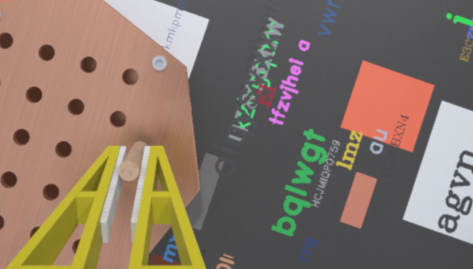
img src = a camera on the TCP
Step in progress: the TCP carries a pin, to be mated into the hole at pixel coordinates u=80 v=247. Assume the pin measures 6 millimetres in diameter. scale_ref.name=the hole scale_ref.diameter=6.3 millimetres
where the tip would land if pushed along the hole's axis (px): (142,145)
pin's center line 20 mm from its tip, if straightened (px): (133,159)
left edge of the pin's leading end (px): (131,149)
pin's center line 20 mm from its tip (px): (134,160)
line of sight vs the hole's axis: 22°
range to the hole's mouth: 21.2 cm
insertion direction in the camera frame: [0.00, 0.04, 1.00]
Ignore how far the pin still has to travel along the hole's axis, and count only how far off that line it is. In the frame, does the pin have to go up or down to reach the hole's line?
It has to go down in the frame.
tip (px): (140,149)
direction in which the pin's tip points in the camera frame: [-0.01, 0.03, 1.00]
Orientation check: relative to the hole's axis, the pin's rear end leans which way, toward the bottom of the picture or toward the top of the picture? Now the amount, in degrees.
1° down
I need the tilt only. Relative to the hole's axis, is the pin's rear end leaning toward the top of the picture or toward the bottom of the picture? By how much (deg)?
1° down
